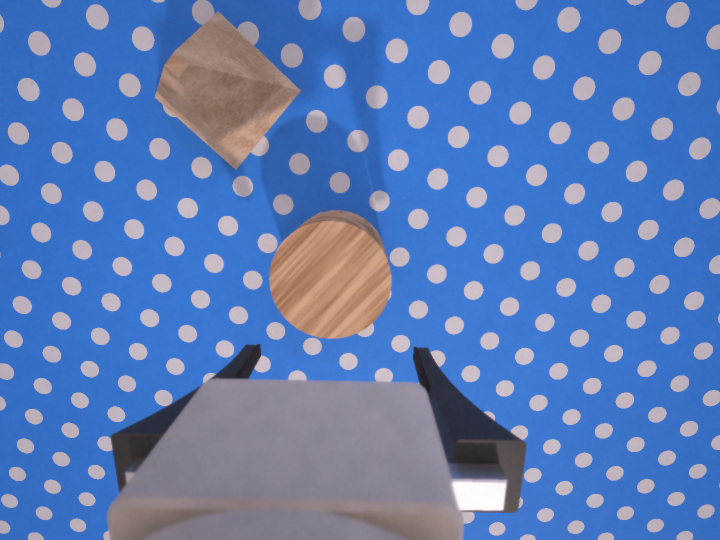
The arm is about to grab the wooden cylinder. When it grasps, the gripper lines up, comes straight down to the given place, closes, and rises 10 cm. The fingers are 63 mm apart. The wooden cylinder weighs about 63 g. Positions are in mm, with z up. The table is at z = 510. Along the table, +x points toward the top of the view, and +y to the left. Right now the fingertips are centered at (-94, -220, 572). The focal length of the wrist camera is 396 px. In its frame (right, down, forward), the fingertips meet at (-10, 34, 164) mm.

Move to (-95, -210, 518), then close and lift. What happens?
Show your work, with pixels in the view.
Open fingertips: (267, 309) and (383, 311)
Their height above the table: 8 mm
Way in: clear.
The fingers overlap it by 40 mm from their tips.
They meet a corner or a slope.
That's too steep for friction to hold.
Answer: It slips out as the fingers close.
